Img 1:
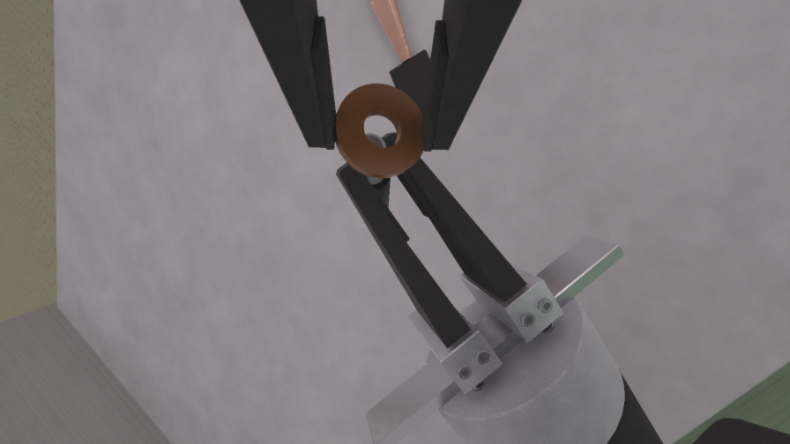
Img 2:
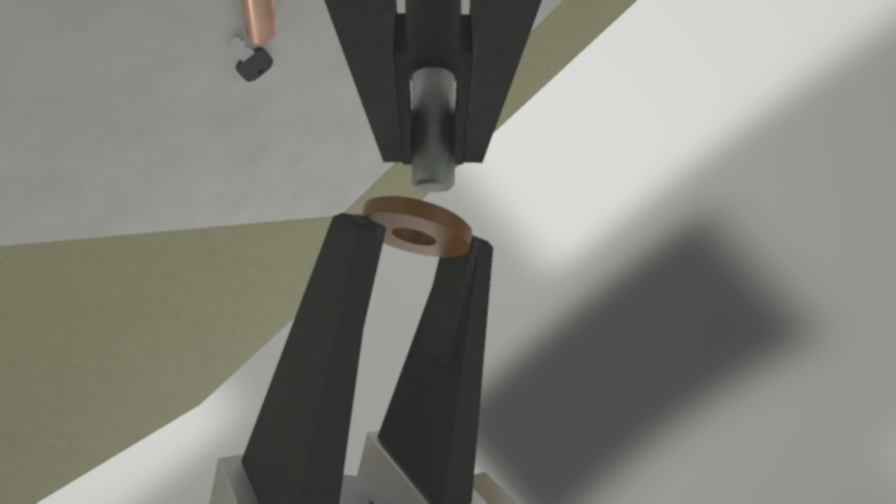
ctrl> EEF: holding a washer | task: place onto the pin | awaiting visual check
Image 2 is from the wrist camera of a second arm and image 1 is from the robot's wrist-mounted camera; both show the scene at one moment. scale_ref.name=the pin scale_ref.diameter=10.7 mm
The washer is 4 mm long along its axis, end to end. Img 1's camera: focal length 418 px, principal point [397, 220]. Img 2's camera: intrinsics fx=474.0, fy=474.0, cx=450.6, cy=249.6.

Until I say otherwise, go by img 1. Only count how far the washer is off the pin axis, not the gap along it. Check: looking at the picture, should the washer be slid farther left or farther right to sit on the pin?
Farther left

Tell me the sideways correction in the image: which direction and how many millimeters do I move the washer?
Left, 3.2 mm

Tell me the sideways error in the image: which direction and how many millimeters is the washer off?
Right, 3.2 mm

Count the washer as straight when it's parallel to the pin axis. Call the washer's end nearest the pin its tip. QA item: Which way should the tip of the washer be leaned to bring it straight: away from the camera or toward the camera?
The tip should be leaned 2° toward the camera.

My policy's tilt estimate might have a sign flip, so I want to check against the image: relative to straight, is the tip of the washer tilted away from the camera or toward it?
The tip is tilted away from the camera.

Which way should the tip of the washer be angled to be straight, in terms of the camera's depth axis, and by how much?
Toward the camera, 2°

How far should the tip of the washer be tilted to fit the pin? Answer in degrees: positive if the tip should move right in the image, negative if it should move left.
+16°

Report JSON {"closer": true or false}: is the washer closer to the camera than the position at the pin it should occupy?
{"closer": false}

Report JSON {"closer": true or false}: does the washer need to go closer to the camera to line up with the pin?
{"closer": true}
